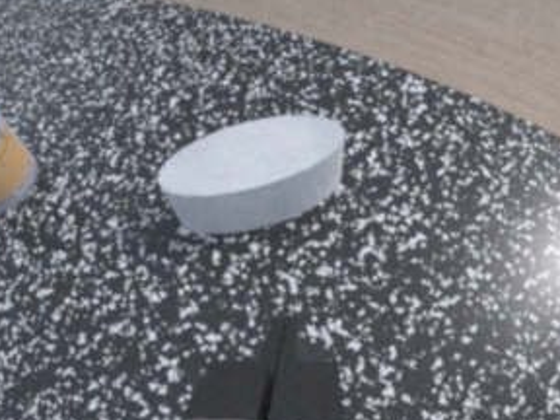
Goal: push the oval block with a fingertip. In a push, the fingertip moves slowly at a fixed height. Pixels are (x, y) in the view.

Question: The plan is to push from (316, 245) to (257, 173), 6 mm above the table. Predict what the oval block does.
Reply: It slides, and turns counterclockwise by about 20° (seen from above).
